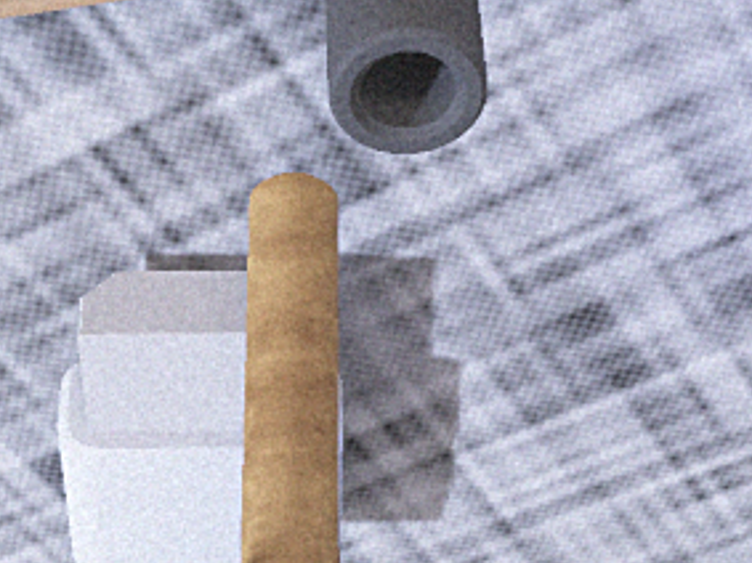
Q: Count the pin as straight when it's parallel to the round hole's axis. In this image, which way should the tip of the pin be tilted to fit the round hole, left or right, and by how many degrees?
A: Left, 2 degrees

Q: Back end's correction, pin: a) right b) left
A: a

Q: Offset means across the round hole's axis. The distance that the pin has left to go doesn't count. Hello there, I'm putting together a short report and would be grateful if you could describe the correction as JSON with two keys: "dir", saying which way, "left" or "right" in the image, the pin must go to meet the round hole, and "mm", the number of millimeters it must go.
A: {"dir": "right", "mm": 7.4}

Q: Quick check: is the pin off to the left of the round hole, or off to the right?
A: It's off to the left.

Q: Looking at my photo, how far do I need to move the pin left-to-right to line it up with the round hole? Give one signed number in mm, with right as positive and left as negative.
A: +7.4 mm

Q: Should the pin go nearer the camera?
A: Yes

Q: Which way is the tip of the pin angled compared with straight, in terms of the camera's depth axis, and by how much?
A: Toward the camera, 9°
